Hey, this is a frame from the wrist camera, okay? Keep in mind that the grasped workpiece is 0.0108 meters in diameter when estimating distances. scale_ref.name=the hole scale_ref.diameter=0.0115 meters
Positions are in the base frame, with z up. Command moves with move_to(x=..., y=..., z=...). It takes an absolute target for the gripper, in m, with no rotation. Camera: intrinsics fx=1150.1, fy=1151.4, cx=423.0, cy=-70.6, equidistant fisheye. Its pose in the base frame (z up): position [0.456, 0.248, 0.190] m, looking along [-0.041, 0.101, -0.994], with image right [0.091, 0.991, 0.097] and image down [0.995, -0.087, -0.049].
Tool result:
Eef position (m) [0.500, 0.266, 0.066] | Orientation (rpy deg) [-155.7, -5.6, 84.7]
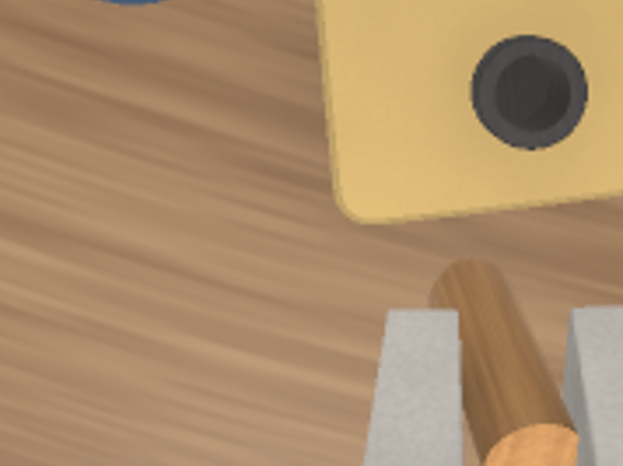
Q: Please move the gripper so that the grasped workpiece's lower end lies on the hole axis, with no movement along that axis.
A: move_to(x=0.480, y=0.281, z=0.066)
